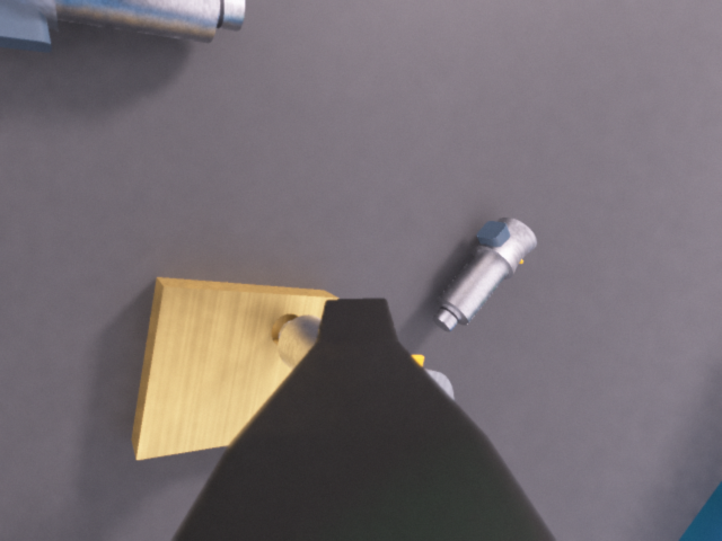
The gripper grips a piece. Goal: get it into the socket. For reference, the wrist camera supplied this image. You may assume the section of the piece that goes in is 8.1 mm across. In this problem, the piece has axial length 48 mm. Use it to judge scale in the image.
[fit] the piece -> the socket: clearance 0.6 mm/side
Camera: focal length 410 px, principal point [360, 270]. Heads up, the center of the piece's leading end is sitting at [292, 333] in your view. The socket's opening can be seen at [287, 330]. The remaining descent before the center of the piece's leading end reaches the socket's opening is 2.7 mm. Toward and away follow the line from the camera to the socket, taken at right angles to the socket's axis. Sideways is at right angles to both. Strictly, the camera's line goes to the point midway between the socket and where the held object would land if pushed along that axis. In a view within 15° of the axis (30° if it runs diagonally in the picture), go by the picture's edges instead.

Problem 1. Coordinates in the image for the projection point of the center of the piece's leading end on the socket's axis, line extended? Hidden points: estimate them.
[292, 333]

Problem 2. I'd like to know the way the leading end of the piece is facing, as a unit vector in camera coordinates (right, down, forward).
[-0.59, -0.19, 0.78]

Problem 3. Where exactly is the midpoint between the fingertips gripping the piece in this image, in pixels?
[357, 381]

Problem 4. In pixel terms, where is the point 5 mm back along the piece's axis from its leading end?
[301, 340]

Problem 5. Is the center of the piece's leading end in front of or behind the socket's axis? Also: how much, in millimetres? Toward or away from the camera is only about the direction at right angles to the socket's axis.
0.0 mm

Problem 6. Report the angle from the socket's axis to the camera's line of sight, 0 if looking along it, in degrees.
34°

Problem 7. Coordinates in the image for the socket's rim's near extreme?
[276, 321]

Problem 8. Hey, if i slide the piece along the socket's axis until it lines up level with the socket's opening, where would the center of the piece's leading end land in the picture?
[287, 330]

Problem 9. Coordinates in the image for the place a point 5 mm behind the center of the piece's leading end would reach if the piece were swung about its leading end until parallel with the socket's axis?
[300, 340]

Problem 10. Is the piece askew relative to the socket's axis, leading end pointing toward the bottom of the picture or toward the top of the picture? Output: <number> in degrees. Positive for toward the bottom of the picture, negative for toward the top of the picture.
3
